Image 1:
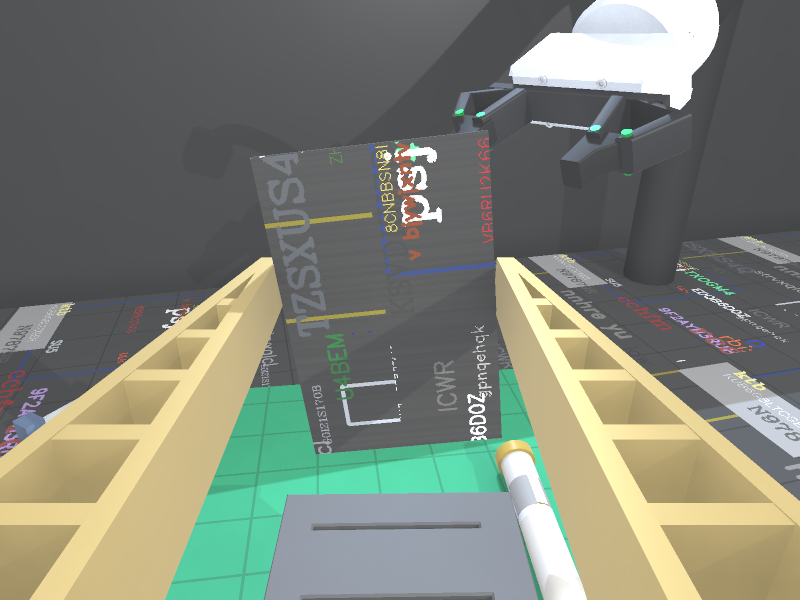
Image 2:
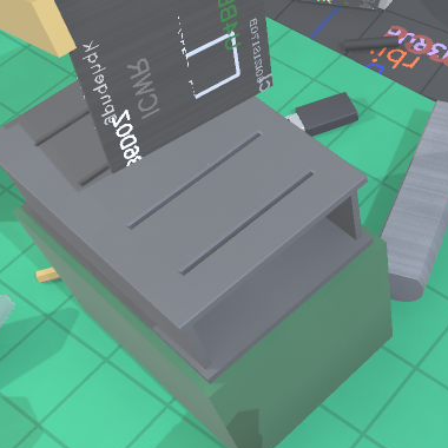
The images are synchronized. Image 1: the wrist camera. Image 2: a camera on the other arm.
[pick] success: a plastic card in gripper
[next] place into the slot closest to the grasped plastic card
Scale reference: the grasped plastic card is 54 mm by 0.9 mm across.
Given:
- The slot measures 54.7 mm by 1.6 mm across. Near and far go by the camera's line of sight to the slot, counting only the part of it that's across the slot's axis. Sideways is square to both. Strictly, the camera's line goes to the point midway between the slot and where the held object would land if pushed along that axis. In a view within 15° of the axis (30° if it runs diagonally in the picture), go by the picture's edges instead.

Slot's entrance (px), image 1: (396, 525)
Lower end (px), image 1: (408, 445)
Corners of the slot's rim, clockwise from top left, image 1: (315, 525), (476, 522), (477, 526), (315, 528)
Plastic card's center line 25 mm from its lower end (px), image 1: (398, 372)
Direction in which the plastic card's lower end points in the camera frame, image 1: [0.11, 0.90, 0.42]
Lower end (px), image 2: (196, 127)
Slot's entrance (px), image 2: (249, 219)
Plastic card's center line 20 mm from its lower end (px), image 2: (183, 65)
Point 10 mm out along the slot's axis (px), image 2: (243, 199)
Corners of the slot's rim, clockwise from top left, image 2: (182, 269), (308, 171), (311, 173), (185, 272)
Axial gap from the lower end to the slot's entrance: 38.7 mm
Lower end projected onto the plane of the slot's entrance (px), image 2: (227, 214)
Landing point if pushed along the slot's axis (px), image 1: (407, 542)
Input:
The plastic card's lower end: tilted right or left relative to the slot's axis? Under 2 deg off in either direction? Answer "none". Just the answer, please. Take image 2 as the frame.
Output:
Left
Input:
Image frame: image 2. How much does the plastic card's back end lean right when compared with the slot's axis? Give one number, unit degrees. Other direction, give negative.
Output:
+6
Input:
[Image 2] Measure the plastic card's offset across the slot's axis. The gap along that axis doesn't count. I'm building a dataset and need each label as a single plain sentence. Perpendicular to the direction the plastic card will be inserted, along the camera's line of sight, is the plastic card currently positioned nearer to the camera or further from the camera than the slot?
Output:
It is positioned further from the camera.
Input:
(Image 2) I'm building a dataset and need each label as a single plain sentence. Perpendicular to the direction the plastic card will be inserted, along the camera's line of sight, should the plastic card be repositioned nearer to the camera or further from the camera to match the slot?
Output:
It should be repositioned nearer to the camera.
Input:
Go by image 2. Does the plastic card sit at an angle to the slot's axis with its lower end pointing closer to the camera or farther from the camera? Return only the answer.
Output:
Closer
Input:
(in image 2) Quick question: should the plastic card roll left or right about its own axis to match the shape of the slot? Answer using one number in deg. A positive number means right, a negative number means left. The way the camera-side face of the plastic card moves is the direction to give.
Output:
+1
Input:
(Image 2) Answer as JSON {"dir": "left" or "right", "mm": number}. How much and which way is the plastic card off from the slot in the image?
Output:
{"dir": "left", "mm": 6.2}
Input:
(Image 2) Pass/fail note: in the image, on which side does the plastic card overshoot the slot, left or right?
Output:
Left
